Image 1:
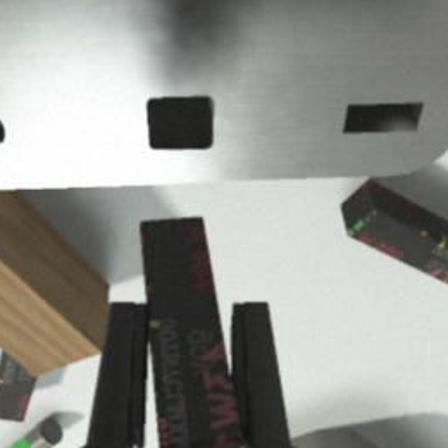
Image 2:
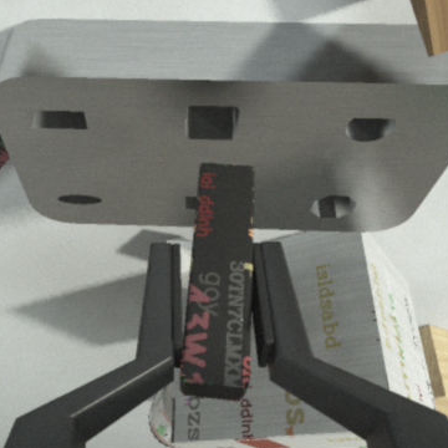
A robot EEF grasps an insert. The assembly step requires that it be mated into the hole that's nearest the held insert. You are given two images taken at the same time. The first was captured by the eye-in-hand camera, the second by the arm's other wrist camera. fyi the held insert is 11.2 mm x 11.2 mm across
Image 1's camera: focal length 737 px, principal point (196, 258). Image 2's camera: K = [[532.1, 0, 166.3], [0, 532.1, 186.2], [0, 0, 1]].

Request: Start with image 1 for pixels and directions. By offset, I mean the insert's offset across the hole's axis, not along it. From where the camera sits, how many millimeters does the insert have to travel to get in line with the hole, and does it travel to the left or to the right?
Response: 2.5 mm, to the right
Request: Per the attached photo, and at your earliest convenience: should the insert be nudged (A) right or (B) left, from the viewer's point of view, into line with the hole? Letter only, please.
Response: A
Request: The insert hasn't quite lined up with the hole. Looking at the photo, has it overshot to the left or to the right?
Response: It has overshot to the left.
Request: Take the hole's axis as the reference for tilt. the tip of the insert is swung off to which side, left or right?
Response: left
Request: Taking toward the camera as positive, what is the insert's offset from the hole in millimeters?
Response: -8.0 mm
